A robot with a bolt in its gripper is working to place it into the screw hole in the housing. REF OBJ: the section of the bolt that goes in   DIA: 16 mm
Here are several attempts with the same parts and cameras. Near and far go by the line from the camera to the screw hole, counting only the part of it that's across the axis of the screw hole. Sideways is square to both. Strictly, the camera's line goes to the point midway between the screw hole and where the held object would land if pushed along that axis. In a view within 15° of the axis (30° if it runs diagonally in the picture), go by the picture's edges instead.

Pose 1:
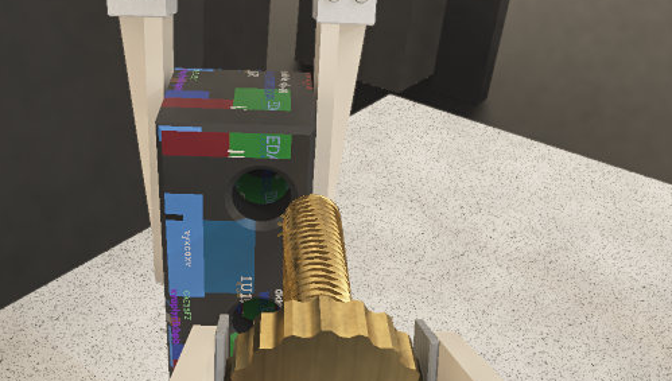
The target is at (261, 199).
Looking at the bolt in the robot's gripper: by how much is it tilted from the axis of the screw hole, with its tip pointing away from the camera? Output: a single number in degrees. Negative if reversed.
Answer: 0
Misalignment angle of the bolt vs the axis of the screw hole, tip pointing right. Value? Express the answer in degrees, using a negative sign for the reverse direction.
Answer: 1
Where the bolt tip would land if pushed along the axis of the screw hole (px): (310, 203)
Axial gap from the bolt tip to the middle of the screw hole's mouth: 8.7 mm

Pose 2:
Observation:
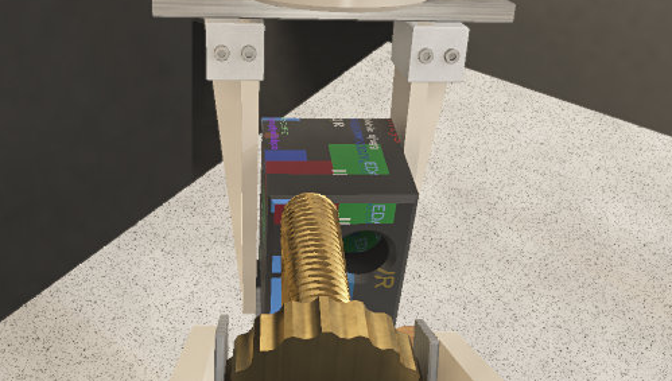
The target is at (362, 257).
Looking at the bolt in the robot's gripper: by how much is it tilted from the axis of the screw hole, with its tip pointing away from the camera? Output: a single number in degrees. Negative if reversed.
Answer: 7
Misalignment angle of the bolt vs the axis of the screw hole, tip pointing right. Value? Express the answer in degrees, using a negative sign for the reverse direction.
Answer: 2
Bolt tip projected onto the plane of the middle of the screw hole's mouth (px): (306, 198)
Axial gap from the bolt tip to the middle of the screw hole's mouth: 8.8 mm

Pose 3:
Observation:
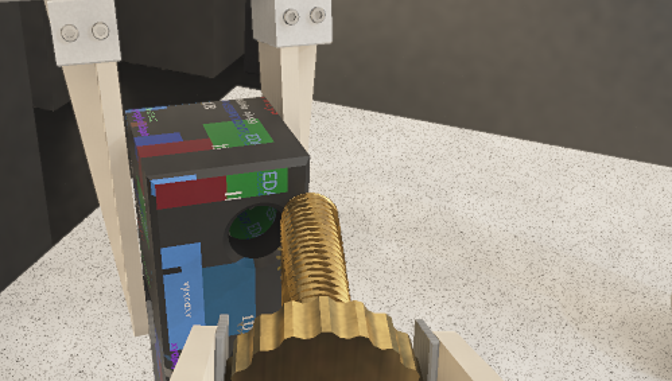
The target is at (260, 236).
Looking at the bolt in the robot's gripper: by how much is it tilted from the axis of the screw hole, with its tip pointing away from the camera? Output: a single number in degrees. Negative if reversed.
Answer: 8
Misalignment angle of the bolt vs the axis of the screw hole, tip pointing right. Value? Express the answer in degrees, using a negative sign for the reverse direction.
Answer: 14
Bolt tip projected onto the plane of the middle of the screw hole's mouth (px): (307, 212)
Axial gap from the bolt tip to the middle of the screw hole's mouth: 2.2 mm

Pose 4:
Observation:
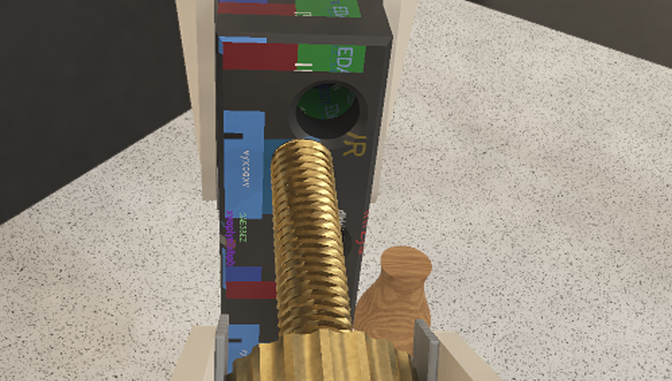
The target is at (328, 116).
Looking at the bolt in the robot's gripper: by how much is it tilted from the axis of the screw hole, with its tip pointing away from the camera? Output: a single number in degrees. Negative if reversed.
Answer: -10
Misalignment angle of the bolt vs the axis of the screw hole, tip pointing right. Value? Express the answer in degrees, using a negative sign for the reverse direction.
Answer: 0
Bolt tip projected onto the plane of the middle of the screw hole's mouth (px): (299, 139)
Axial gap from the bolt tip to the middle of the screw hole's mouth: 9.9 mm

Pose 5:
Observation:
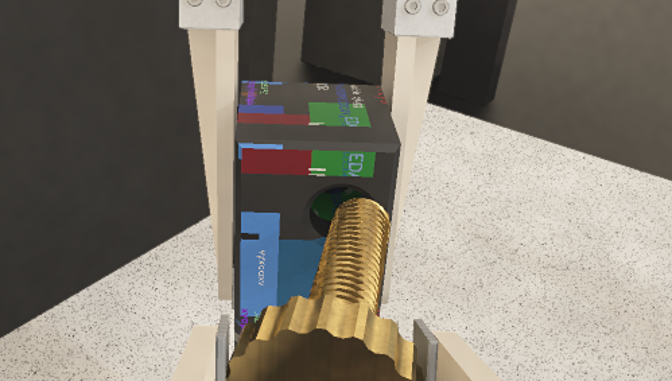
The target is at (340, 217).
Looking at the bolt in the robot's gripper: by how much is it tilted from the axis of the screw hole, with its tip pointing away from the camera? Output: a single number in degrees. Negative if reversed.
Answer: 3
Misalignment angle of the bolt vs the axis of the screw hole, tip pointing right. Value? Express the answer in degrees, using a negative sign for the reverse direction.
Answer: 11
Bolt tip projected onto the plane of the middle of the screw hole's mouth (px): (360, 219)
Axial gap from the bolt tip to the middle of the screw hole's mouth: 1.6 mm

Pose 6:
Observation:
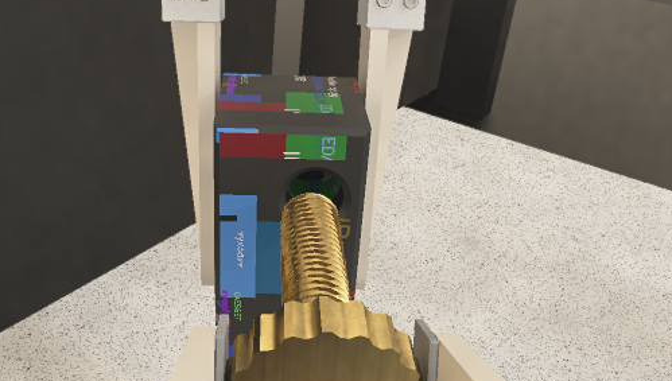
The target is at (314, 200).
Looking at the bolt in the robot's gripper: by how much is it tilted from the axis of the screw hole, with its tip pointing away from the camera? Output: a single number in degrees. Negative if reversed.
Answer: -1
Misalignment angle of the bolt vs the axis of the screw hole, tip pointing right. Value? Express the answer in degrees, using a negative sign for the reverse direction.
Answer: 0
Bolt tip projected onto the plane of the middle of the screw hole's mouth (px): (308, 197)
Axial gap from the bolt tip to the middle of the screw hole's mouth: 11.3 mm

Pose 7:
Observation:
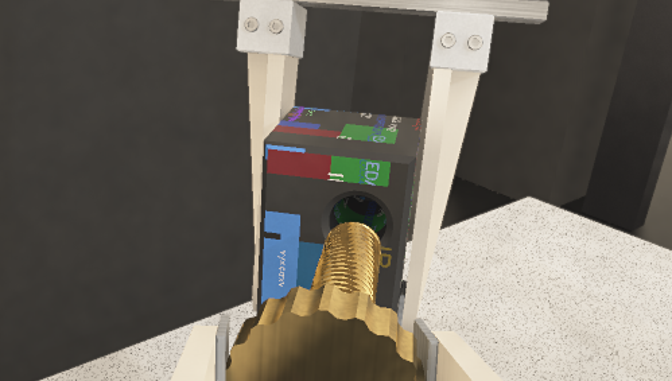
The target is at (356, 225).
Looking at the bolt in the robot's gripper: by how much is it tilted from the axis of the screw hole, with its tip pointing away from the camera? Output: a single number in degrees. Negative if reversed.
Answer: 1
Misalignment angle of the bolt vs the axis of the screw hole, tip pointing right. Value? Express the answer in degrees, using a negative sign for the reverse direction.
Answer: -2
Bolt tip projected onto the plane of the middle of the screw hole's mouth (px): (357, 233)
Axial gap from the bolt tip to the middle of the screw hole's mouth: 10.4 mm

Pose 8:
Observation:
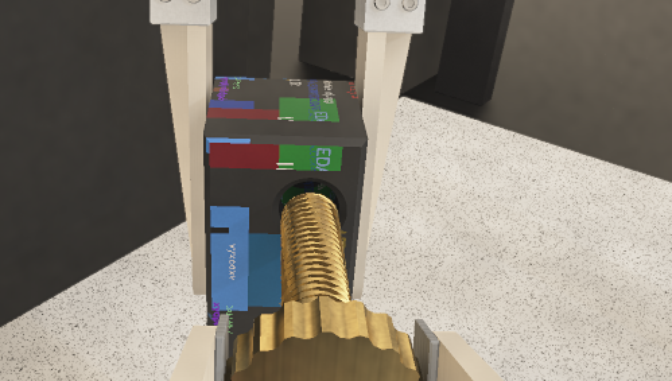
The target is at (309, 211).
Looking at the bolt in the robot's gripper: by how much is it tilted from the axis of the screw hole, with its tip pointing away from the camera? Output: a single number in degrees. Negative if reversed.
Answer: 0
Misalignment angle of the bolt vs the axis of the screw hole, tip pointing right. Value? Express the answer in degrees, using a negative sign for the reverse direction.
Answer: 0
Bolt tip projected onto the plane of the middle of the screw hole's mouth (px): (309, 211)
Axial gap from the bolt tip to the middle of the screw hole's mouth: 2.7 mm
